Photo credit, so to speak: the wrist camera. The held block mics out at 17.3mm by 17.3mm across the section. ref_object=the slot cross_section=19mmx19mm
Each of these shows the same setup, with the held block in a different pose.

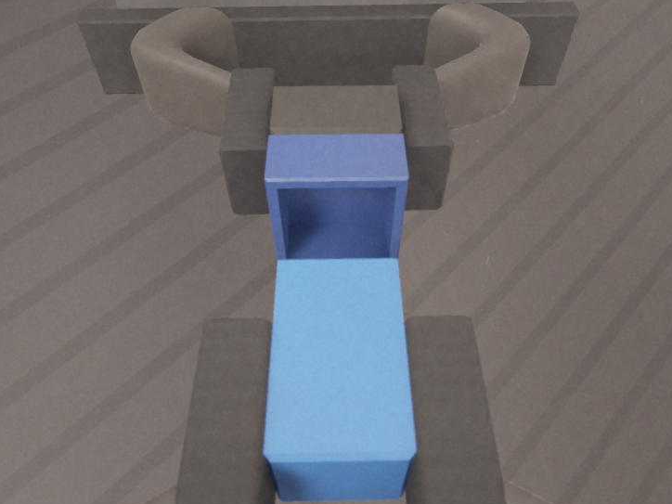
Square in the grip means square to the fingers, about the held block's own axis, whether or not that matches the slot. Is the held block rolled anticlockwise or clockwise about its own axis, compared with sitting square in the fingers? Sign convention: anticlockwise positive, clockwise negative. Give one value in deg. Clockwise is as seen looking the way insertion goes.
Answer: 0

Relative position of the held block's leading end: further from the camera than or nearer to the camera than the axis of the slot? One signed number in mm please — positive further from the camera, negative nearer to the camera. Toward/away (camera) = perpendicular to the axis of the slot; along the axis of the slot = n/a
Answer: 0

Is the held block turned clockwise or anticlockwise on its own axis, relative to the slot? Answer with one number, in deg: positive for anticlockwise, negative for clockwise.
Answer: 0

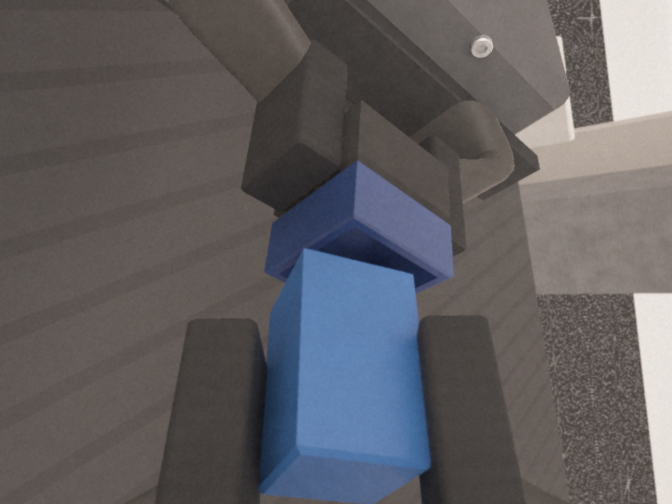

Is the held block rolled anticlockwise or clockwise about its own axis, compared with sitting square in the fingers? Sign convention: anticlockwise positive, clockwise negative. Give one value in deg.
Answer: -22

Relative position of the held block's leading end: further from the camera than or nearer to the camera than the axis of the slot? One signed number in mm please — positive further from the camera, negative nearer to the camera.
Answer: -3

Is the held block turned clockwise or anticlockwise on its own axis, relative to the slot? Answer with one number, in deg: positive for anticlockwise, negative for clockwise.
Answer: 20

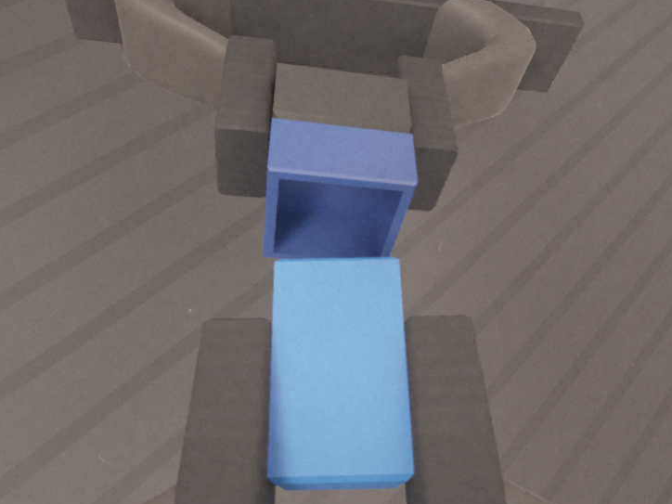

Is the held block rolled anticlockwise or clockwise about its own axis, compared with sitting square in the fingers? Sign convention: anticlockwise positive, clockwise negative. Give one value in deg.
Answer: 0

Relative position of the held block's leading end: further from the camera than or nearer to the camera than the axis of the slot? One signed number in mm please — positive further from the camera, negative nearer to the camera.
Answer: 0

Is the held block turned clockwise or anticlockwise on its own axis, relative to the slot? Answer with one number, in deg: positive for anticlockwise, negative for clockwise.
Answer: 8

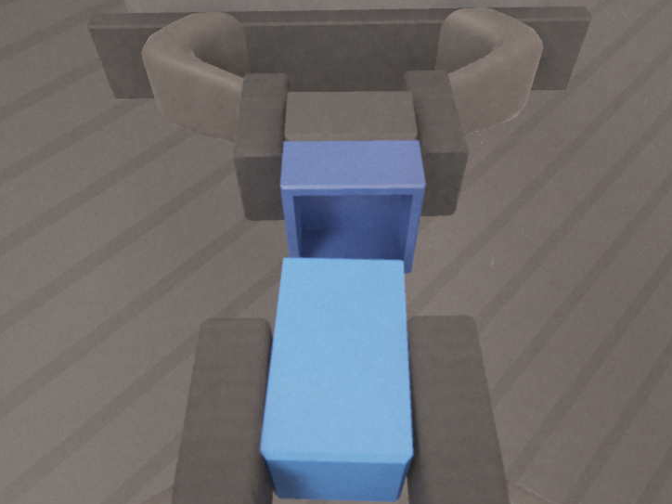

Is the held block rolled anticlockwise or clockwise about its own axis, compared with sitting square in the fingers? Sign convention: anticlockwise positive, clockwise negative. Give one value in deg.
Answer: 0

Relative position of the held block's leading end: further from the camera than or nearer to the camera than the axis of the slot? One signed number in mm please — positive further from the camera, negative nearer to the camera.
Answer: 0

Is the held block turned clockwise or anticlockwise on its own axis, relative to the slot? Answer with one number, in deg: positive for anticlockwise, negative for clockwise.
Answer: 0

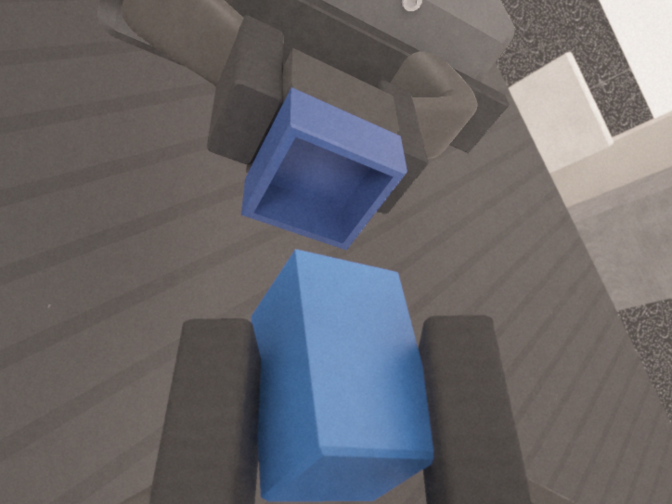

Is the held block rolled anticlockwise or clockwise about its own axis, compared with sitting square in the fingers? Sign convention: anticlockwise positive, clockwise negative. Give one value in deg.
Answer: -28

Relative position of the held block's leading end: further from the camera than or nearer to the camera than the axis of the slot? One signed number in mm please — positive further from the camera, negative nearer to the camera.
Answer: 1

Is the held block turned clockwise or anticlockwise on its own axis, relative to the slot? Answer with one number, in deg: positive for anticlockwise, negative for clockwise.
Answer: 0

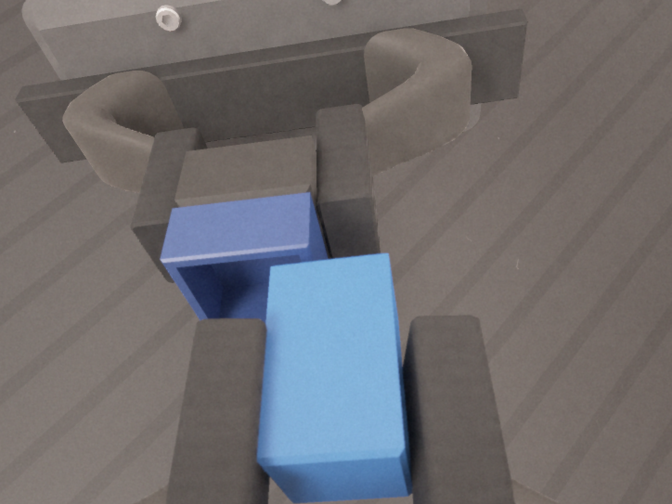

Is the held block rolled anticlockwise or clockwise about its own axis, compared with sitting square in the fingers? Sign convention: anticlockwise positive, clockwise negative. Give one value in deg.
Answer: 9

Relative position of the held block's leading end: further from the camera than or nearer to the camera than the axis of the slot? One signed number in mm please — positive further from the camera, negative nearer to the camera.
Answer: -5

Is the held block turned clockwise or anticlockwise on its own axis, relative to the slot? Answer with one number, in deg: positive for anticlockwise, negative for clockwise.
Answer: 1

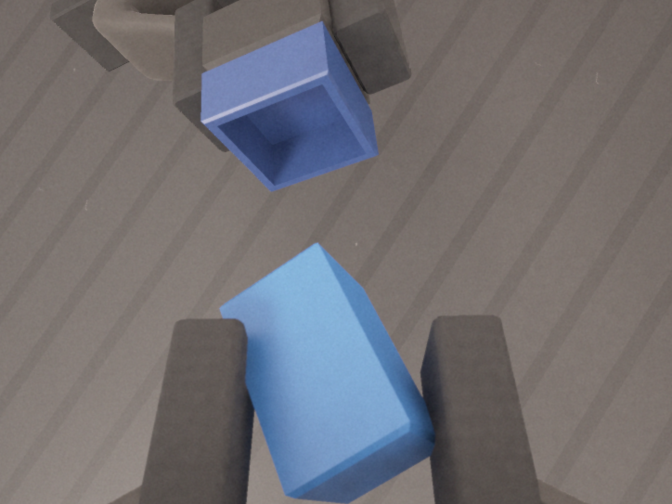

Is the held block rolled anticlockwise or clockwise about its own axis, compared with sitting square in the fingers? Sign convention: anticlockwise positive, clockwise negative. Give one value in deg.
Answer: 26

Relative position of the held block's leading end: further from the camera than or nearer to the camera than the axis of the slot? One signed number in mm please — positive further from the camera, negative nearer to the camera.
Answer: 4

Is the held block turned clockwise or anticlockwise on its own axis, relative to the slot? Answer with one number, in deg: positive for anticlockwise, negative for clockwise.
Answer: 0
